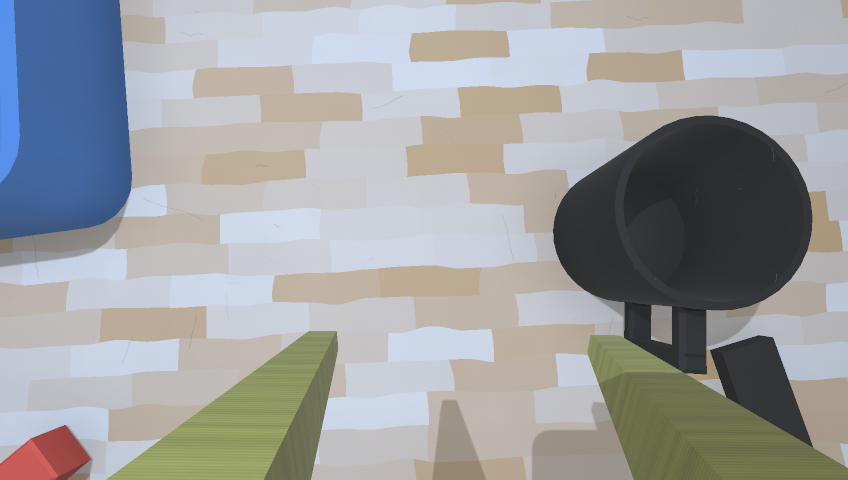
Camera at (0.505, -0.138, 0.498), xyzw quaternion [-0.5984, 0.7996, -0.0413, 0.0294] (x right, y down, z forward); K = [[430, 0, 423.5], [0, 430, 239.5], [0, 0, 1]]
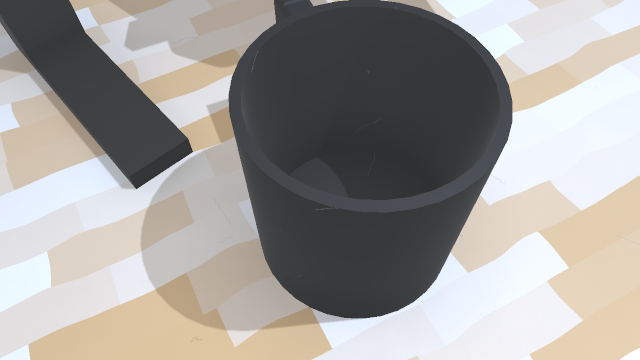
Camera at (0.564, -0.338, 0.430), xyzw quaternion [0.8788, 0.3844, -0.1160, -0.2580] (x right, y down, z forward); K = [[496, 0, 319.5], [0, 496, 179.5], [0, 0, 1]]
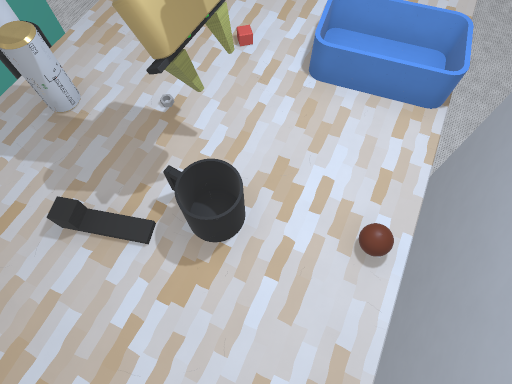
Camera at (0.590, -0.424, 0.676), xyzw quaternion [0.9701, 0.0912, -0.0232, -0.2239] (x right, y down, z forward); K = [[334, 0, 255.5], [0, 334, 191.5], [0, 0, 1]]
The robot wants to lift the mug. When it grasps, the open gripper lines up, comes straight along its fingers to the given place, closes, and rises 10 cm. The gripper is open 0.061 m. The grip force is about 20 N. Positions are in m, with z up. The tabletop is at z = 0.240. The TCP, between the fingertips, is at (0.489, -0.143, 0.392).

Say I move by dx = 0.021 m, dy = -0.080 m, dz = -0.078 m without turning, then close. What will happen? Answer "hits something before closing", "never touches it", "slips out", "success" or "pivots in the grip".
success
